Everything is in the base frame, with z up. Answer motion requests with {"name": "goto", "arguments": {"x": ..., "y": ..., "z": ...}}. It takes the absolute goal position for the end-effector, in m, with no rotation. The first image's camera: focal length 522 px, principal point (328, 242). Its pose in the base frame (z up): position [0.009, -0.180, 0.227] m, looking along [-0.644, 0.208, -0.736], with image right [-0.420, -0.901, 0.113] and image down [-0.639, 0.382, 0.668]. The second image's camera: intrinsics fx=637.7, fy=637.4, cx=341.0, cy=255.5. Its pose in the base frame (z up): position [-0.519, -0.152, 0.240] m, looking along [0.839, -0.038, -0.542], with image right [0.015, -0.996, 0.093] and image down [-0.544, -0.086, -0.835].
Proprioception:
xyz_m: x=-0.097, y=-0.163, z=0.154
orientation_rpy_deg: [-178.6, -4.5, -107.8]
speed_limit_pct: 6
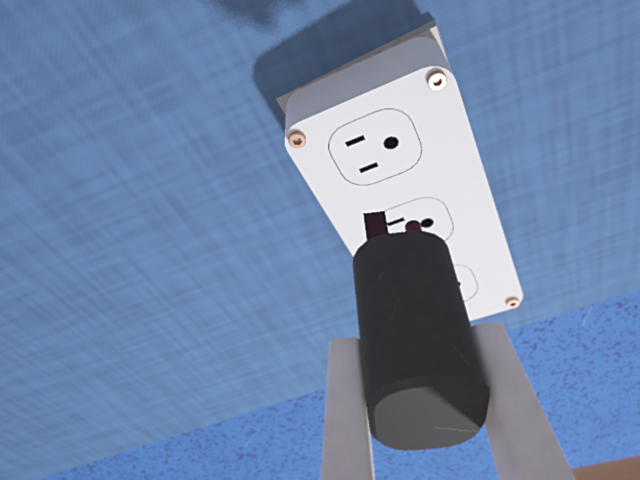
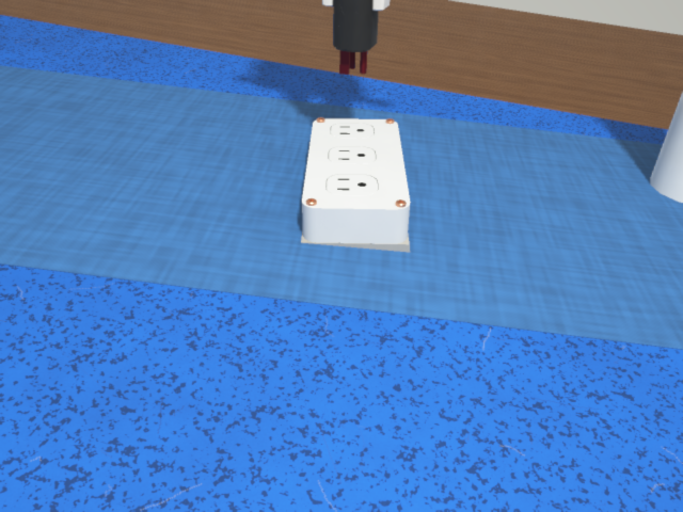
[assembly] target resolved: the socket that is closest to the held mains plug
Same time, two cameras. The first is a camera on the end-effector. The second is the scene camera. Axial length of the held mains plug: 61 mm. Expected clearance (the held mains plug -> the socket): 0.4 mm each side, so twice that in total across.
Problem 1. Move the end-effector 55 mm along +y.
{"name": "goto", "arguments": {"x": -0.097, "y": -0.108, "z": 0.154}}
